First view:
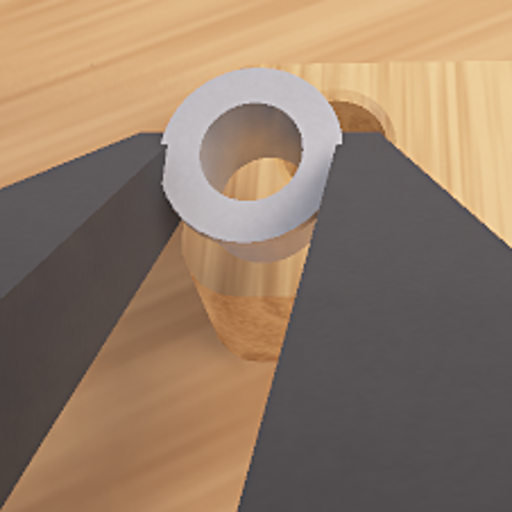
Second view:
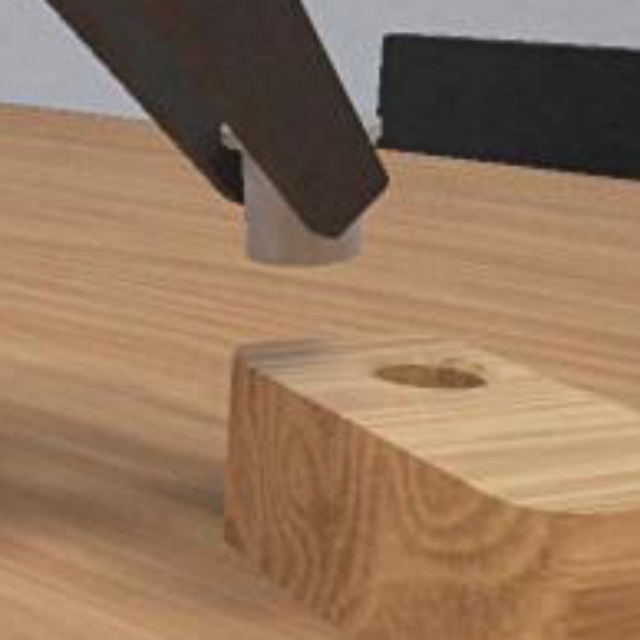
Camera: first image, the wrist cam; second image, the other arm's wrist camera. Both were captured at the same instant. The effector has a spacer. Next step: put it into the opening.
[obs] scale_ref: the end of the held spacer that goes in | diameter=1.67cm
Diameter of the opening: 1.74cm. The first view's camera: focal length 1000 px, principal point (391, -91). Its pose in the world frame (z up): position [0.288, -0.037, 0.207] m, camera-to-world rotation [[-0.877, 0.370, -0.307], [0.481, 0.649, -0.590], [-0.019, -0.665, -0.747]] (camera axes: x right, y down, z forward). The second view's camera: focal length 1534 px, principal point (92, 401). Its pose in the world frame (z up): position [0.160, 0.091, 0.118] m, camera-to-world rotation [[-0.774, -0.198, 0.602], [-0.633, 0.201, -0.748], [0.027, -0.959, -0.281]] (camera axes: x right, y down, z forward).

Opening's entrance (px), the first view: (334, 142)
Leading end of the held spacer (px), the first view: (267, 201)
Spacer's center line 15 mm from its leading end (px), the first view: (254, 161)
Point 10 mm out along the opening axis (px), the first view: (330, 111)
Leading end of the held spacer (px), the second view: (303, 252)
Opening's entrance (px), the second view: (429, 370)
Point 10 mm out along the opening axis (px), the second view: (435, 305)
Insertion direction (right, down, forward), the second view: [-0.03, 0.96, 0.28]
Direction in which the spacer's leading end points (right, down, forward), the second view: [0.07, 0.94, 0.34]
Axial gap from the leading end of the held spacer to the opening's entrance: 17.4 mm
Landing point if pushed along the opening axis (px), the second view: (295, 367)
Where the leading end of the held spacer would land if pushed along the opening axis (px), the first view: (279, 252)
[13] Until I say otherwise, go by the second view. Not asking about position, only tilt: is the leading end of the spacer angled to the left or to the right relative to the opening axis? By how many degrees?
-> Right, 5°
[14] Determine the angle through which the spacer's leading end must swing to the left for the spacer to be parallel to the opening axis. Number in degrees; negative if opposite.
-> 5
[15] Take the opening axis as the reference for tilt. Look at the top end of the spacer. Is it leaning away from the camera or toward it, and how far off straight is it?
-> Toward the camera, 4 degrees
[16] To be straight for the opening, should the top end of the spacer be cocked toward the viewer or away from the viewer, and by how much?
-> Away from the viewer, 4°
